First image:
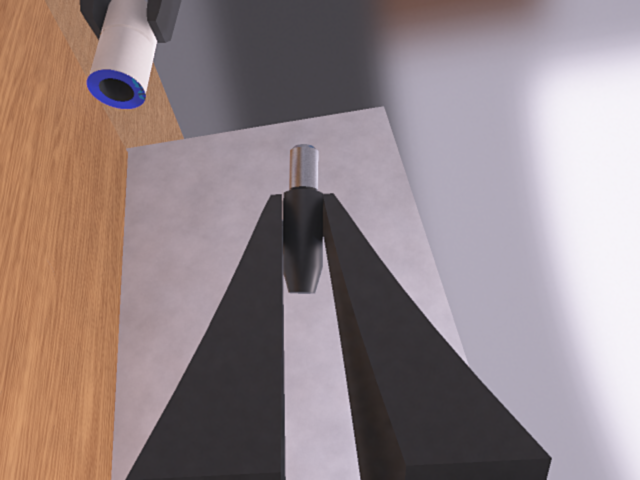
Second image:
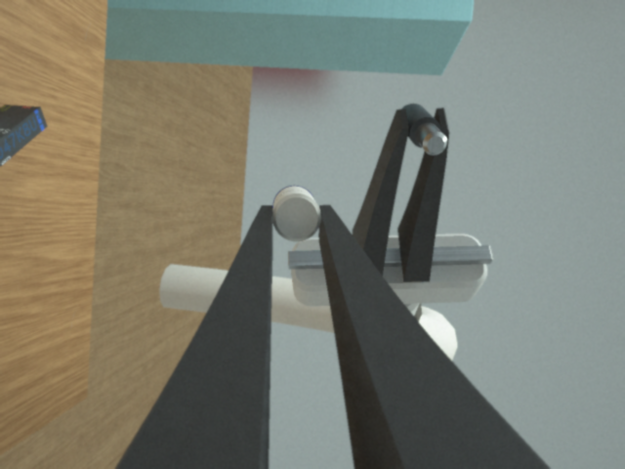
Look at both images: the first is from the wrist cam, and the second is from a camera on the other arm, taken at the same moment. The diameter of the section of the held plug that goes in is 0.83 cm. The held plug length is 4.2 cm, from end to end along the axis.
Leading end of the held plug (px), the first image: (304, 147)
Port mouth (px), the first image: (116, 90)
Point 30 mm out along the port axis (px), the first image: (92, 189)
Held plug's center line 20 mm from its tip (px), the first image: (303, 214)
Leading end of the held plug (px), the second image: (435, 144)
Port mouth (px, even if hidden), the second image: (294, 206)
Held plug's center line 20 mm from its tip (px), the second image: (421, 128)
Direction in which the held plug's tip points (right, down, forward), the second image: [0.05, 0.46, -0.89]
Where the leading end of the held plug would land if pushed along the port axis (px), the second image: (436, 144)
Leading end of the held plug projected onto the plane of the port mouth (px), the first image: (304, 143)
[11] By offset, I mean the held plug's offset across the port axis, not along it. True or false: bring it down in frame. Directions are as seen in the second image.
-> True
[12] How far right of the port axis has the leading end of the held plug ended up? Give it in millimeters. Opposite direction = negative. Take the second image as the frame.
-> 48
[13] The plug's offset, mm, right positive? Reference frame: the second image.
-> 48 mm
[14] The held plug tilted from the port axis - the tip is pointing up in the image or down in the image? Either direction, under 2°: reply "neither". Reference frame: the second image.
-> Down
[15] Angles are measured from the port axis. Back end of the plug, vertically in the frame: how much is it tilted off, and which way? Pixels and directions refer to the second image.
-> 17°, up
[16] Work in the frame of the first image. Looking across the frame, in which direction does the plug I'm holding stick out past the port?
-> To the right.
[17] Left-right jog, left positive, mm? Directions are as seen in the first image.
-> 52 mm
